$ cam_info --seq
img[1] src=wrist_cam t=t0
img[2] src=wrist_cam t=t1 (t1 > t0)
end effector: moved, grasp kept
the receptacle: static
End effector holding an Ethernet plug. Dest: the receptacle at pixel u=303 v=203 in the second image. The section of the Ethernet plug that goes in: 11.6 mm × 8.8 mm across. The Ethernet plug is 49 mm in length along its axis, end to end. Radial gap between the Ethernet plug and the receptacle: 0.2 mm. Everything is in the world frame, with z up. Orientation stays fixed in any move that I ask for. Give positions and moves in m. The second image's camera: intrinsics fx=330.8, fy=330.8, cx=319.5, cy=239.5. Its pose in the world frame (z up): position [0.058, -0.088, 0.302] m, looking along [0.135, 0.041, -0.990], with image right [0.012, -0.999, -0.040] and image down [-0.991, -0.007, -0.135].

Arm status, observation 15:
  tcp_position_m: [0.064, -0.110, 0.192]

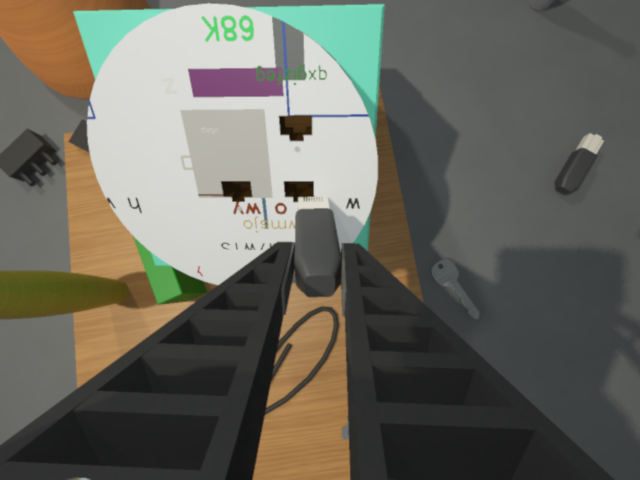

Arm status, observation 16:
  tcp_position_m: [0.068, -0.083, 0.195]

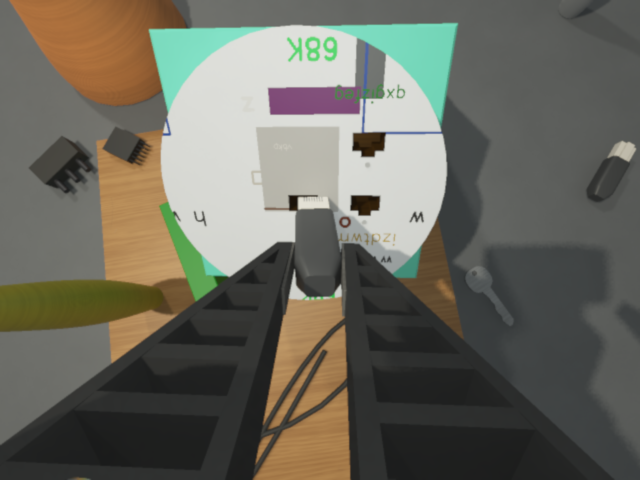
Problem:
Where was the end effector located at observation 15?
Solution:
[0.064, -0.110, 0.192]
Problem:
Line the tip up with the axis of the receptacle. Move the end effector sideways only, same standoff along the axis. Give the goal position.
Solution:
[0.068, -0.079, 0.195]
